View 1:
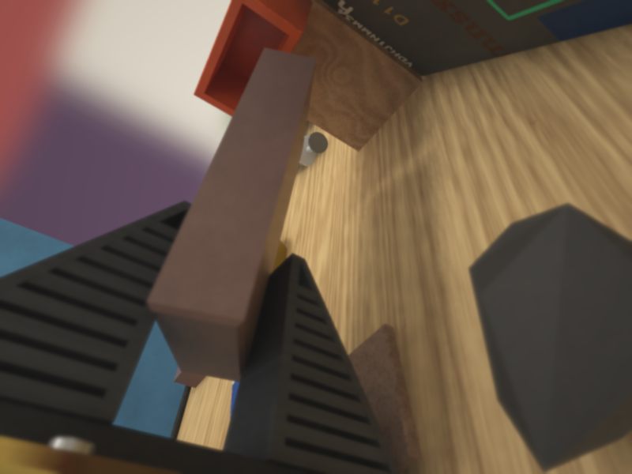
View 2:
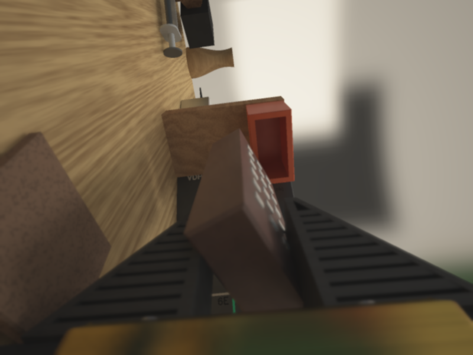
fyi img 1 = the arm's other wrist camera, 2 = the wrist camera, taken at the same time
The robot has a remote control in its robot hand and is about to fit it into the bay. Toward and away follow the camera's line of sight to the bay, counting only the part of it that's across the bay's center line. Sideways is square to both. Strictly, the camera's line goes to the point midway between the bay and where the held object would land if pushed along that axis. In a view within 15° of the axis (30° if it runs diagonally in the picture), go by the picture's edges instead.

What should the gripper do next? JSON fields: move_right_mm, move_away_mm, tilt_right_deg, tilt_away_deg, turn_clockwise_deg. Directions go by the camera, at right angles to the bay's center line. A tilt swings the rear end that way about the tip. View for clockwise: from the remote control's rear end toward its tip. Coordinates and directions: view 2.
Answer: {"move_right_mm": 19.1, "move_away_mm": -0.3, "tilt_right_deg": -1, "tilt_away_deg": 4, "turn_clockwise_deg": 23}

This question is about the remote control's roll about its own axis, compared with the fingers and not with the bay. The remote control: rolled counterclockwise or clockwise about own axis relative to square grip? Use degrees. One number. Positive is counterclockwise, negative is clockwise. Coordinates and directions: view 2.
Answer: 25
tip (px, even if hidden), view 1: (286, 102)
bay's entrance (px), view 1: (243, 66)
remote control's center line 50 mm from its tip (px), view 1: (254, 199)
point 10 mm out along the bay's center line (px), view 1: (237, 79)
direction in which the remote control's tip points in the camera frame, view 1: [0.14, -0.79, 0.60]
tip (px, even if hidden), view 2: (242, 163)
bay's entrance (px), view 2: (272, 149)
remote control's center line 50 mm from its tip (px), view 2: (245, 200)
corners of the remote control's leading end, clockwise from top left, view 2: (215, 143), (238, 130), (269, 182), (246, 194)
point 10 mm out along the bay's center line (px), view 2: (274, 155)
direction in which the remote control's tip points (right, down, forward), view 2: [0.00, -0.35, 0.94]
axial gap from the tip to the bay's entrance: 10 mm
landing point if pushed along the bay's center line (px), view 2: (242, 157)
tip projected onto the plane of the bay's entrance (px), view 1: (290, 88)

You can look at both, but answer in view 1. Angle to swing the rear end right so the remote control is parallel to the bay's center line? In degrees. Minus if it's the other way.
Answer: 1

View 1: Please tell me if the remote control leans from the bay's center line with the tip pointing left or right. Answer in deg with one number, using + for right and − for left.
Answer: 1
